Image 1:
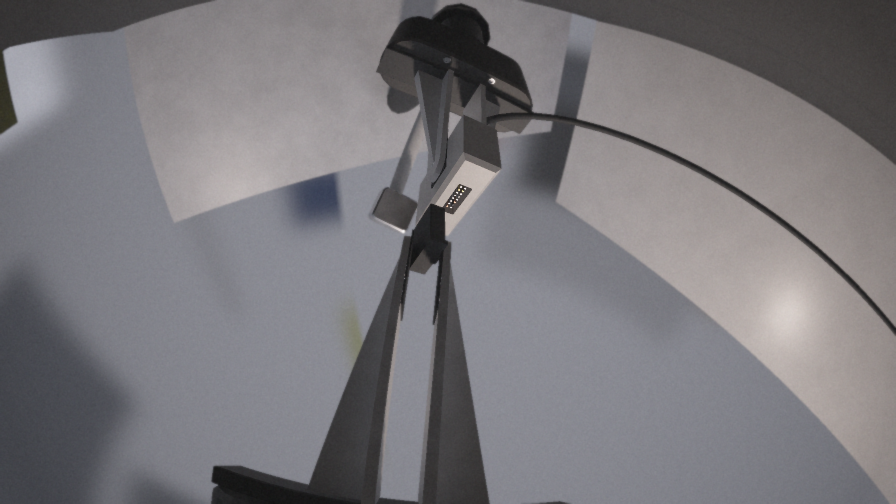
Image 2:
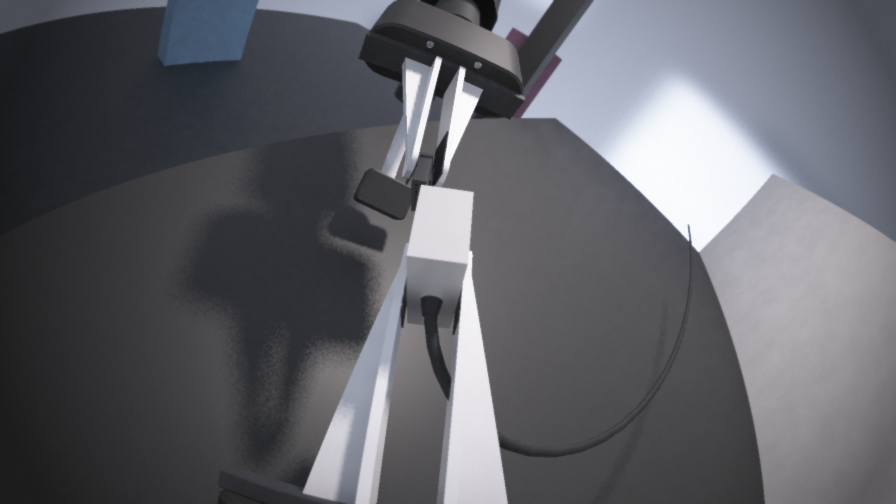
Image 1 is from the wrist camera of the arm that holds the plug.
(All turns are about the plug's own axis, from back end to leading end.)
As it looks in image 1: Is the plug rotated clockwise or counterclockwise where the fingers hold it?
clockwise

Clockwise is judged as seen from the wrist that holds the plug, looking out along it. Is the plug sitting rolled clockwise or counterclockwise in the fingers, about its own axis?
clockwise

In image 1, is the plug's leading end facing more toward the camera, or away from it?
away
